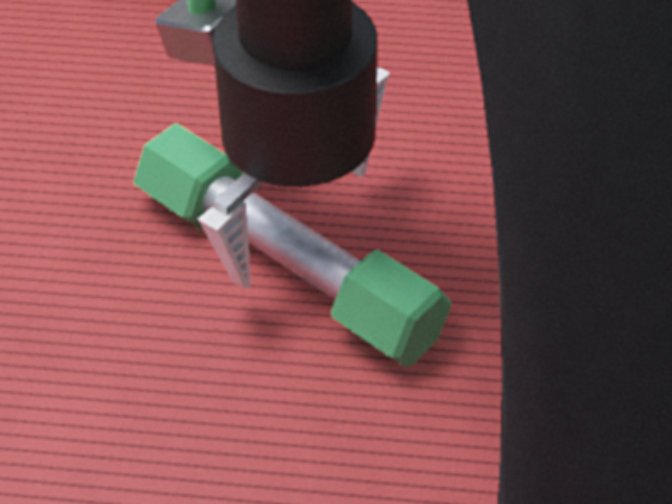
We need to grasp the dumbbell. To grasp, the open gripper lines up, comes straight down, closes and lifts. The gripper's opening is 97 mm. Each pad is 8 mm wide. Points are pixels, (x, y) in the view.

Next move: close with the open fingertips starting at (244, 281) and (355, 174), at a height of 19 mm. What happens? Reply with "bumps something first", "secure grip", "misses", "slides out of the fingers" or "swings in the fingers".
secure grip
